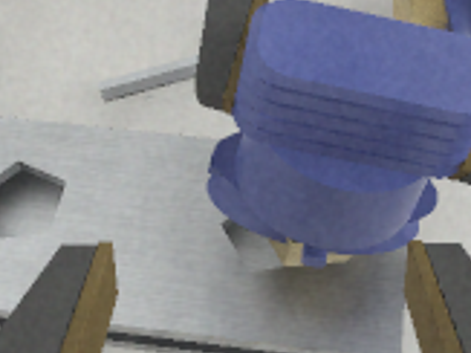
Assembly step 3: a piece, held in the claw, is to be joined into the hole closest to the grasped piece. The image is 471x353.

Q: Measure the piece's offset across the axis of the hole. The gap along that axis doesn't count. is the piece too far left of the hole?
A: no

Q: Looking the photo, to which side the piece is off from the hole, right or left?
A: Right

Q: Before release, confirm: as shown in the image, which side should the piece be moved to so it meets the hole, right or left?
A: Left

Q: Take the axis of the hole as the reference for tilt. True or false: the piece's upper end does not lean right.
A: false

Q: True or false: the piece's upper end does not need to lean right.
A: true

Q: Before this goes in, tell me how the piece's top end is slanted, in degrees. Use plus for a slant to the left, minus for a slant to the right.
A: -10°

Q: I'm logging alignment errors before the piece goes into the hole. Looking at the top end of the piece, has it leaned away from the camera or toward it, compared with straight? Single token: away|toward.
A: toward

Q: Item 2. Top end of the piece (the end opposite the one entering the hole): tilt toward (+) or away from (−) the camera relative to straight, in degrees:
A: 2°

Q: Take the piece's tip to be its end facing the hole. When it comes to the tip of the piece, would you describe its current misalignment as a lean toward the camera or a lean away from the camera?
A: Away

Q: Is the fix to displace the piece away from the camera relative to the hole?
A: Yes
